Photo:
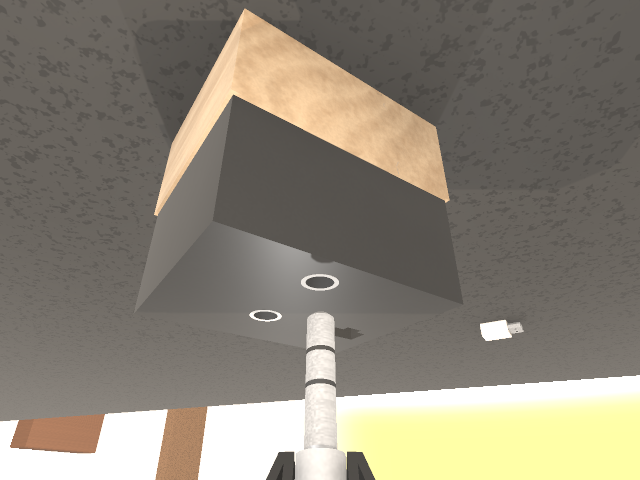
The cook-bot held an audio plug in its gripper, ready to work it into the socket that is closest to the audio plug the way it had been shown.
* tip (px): (320, 316)
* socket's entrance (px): (319, 282)
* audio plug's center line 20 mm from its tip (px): (320, 401)
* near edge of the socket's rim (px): (319, 276)
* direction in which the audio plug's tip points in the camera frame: [0.00, -0.75, 0.66]
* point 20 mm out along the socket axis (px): (319, 364)
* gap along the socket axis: 8.8 mm
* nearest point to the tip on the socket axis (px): (319, 316)
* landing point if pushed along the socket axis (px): (320, 282)

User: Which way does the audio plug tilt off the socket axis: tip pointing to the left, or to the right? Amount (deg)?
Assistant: 0°

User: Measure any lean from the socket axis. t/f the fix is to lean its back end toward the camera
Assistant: false

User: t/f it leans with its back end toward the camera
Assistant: true
